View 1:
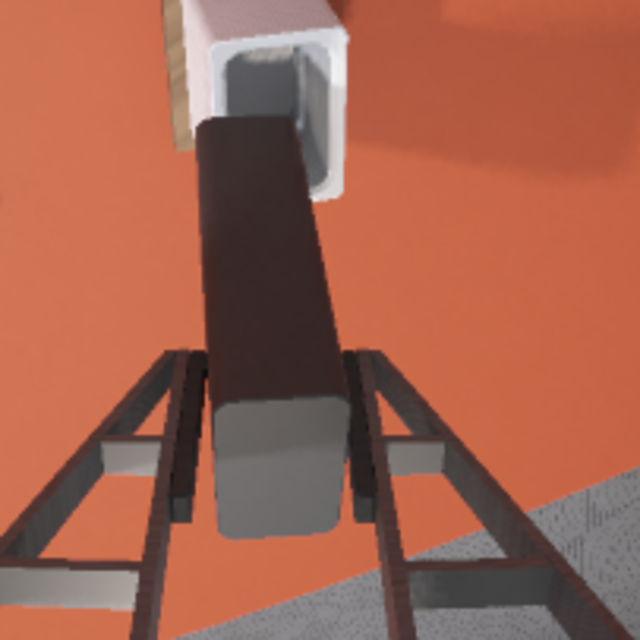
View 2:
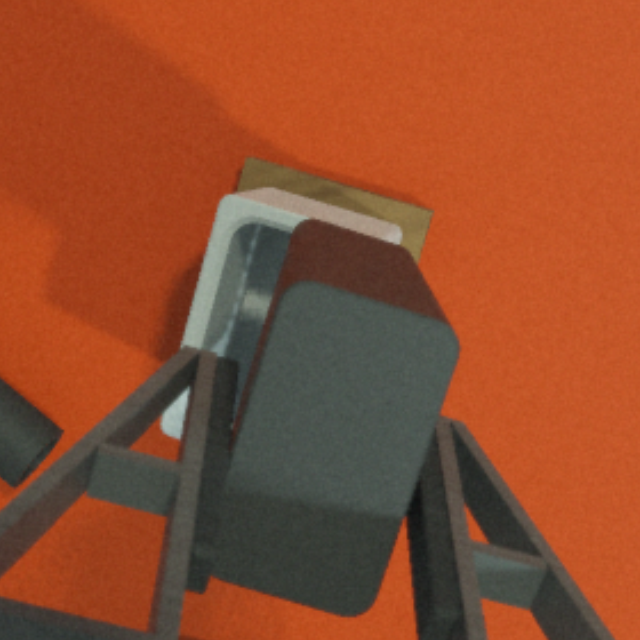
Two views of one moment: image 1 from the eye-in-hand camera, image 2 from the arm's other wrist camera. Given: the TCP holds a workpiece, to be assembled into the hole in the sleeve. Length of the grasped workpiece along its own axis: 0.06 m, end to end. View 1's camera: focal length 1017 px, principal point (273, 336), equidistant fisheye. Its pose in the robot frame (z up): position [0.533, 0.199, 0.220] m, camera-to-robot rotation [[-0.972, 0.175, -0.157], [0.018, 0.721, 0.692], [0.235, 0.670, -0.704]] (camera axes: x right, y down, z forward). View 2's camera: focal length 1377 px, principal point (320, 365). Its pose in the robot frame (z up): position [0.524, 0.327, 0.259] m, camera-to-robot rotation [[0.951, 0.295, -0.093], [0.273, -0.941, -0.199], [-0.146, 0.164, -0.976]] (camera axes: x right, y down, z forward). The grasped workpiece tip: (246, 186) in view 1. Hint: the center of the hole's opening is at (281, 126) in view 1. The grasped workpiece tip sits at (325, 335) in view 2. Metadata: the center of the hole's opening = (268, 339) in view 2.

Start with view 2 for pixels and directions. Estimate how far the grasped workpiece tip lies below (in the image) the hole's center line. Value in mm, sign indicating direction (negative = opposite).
-2.1

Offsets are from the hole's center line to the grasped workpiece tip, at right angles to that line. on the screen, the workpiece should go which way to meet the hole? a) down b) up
a

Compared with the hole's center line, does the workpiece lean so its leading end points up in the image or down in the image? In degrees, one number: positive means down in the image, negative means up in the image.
-2

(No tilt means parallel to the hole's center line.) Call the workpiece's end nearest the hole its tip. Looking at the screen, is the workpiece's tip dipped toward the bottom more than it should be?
No

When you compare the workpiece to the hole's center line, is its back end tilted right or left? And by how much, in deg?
Right, 8°

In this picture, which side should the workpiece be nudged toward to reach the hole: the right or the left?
It should be nudged toward the left.

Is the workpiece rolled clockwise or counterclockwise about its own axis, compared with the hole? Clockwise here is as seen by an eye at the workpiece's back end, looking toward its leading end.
Clockwise
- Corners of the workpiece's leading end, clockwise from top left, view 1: (194, 117), (297, 113), (293, 249), (200, 253)
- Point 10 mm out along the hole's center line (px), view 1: (295, 157)
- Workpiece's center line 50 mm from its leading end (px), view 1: (273, 416)
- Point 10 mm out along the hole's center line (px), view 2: (254, 350)
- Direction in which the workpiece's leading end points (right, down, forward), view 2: [0.00, -0.19, 0.98]
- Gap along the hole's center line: 9.6 mm
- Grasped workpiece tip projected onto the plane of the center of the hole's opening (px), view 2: (336, 325)
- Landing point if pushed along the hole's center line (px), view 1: (234, 155)

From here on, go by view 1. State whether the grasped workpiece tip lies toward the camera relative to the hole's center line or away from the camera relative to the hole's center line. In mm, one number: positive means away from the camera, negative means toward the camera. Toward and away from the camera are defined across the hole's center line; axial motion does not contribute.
1.9

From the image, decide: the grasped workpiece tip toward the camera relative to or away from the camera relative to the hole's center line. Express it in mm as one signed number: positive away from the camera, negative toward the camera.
1.9
